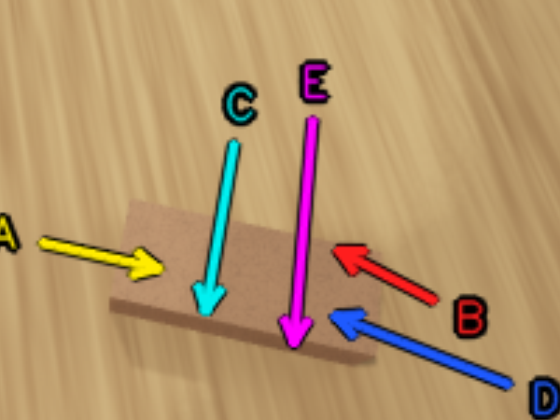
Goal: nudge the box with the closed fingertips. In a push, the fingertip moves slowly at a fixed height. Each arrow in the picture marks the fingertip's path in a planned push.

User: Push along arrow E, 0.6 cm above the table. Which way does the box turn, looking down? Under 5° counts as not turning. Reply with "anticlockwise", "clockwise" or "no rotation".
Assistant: clockwise
